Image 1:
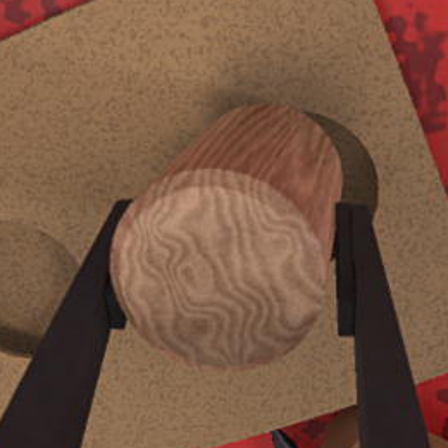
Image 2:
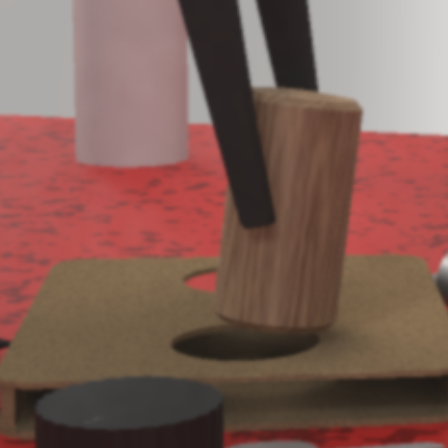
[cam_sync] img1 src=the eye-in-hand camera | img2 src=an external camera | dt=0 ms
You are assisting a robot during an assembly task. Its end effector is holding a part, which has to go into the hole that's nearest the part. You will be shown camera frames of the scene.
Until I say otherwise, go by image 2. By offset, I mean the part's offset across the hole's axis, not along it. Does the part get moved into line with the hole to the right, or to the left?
left
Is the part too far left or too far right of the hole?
right
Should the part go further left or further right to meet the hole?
left
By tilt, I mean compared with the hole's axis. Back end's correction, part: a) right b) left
b
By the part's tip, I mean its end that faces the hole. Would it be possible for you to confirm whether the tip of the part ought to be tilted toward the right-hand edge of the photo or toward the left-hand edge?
It ought to be tilted toward the right-hand edge.
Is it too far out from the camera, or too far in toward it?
Too far out from the camera, 2.9 mm.
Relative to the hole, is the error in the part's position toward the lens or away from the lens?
Away from the lens
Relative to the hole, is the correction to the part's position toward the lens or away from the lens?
Toward the lens
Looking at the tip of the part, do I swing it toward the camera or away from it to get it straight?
Away
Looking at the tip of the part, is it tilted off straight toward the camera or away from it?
Toward
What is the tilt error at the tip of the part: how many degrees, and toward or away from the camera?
2° toward the camera
